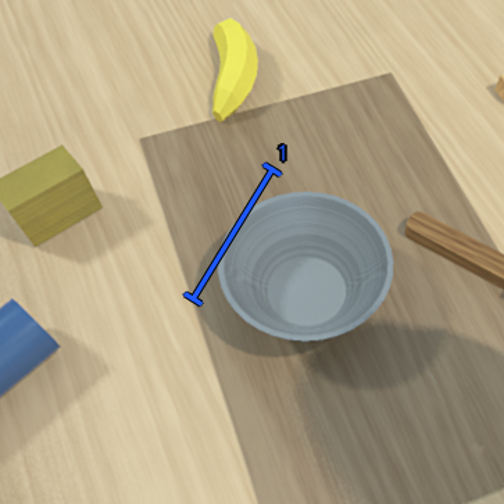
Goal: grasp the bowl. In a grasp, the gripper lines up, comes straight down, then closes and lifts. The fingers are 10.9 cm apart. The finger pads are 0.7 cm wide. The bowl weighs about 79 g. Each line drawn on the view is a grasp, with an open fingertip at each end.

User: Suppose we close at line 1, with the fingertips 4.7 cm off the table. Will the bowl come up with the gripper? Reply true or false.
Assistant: false
